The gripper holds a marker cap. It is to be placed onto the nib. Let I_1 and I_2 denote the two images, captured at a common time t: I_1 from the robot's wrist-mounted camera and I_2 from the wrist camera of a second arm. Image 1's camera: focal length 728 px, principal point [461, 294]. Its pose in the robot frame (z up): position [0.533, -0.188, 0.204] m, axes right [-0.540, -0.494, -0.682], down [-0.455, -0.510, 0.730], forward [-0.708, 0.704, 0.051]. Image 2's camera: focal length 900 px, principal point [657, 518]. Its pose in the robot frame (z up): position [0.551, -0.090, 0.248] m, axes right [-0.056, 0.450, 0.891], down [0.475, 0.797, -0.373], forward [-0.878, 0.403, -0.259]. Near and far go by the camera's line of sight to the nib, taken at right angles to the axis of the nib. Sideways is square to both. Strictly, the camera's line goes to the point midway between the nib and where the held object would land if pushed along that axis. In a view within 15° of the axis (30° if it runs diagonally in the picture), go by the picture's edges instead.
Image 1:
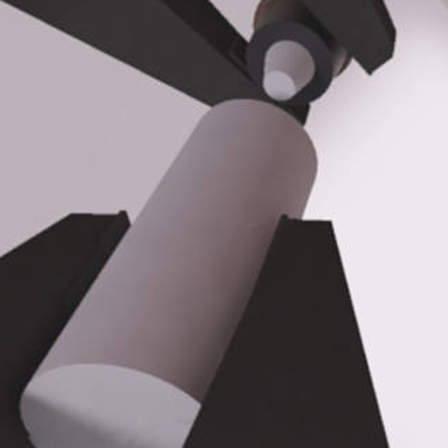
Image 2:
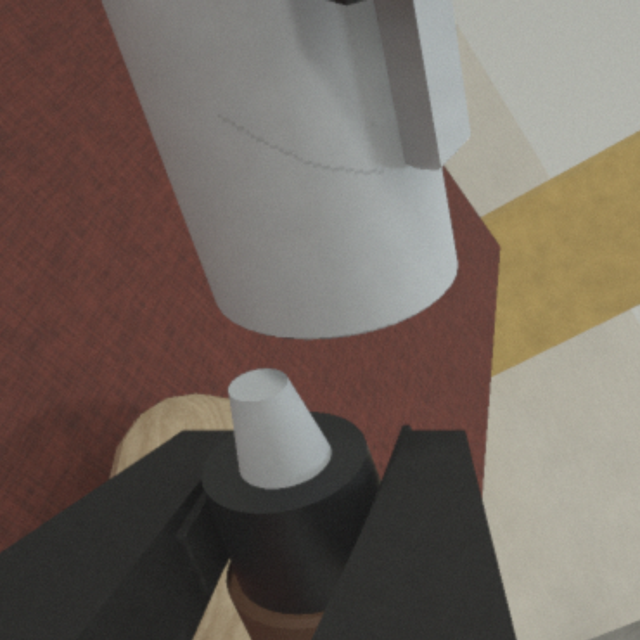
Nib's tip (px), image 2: [258, 384]

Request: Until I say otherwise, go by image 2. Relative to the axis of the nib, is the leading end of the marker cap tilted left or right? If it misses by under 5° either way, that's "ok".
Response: ok

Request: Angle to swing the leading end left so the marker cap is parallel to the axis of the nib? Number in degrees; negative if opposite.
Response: 0
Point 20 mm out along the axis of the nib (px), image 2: [161, 124]
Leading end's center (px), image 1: [256, 156]

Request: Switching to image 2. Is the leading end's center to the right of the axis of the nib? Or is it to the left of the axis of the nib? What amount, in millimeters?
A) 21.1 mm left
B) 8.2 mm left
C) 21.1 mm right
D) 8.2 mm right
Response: D

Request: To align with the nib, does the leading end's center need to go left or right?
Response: Left
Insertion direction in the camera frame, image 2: [0.00, 0.72, 0.69]
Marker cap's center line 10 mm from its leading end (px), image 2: [305, 146]
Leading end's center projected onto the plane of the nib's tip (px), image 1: [267, 133]
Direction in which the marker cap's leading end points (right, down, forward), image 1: [0.02, -0.64, 0.76]
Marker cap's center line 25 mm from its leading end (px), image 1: [206, 261]
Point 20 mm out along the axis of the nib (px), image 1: [244, 154]

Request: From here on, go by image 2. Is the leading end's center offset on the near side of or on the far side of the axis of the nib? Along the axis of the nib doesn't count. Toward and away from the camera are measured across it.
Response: Far side
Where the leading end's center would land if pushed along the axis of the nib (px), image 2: [360, 354]
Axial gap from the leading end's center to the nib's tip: 6.9 mm
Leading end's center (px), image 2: [340, 278]
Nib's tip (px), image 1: [279, 85]
